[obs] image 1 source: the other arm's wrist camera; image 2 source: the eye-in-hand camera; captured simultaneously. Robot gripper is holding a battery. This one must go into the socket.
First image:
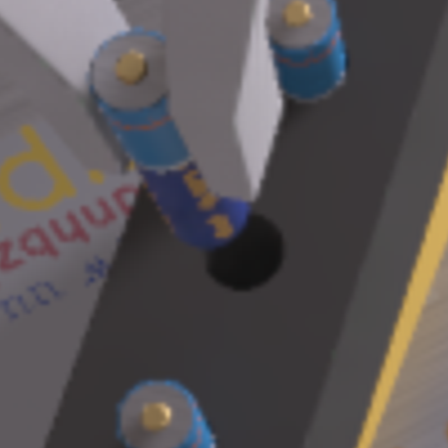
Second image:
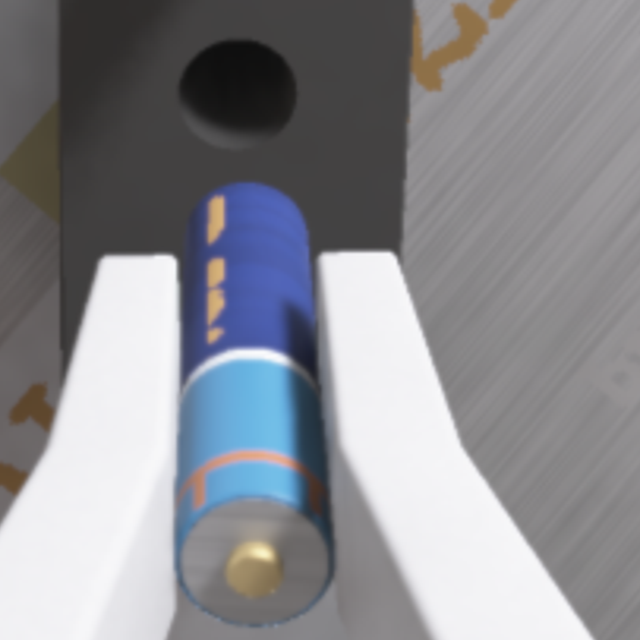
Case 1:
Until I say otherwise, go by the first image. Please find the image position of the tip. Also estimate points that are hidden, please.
x=208, y=211

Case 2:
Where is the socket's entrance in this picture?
x=243, y=251

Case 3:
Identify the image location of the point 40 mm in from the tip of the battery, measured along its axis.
x=140, y=85

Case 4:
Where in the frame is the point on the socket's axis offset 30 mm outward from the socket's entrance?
x=214, y=171

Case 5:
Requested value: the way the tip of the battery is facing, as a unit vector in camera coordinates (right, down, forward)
[0.15, 0.35, 0.92]

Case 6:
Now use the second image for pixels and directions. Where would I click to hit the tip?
x=245, y=235

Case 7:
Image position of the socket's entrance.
x=237, y=94

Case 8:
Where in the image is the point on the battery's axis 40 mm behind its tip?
x=253, y=524

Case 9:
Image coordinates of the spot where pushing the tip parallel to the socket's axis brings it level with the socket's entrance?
x=229, y=125

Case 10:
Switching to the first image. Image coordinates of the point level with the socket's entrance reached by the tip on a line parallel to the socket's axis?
x=231, y=271

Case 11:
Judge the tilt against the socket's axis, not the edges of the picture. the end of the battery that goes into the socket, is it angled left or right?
right

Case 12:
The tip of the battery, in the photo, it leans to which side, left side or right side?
right

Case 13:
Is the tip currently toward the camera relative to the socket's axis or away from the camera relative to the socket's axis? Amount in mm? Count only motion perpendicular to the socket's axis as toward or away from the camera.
toward, 2.2 mm

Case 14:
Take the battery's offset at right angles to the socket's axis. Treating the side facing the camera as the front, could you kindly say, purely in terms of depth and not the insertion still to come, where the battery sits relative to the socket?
In front of it

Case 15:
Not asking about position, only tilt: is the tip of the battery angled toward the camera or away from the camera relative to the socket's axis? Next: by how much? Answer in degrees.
toward, 1 degree

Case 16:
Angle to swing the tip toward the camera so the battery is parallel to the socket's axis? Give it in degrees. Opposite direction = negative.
-1

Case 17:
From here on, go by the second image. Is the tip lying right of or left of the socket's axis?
left

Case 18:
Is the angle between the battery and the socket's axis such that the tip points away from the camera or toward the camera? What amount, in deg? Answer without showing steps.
0 degrees
